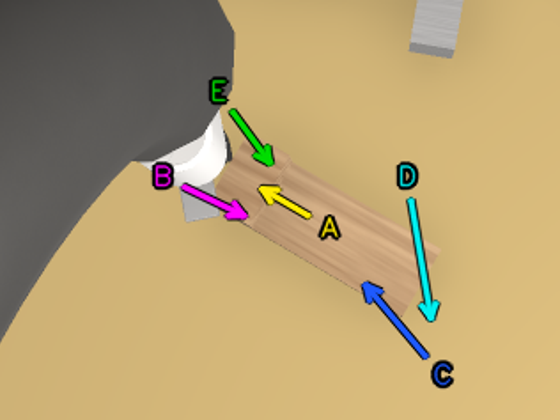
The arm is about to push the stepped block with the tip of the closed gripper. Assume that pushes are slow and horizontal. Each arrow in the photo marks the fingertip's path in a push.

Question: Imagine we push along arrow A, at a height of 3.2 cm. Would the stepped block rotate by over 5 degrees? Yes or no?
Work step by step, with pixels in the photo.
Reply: The push goes from (308, 215) to (262, 188).
In the photo, it goes mostly left.
The center of mass is at (307, 215).
The push's line passes through the center of mass.
Pushing left, through the center of mass, slides it with almost no turn.
Answer: No
